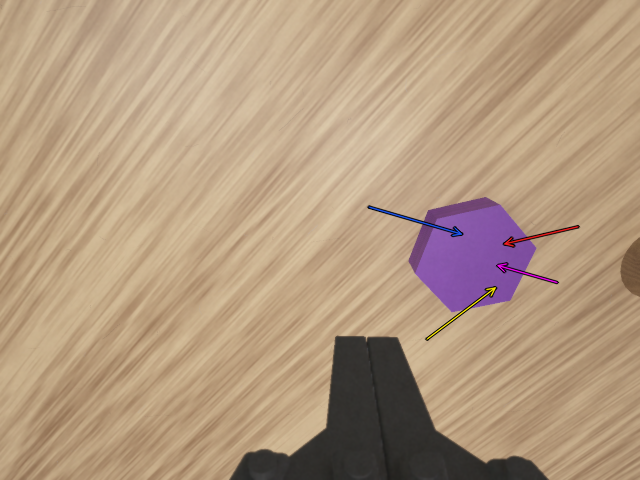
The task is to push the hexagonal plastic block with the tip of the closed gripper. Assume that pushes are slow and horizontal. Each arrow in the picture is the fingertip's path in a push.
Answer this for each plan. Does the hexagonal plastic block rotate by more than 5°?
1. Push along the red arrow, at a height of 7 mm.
No
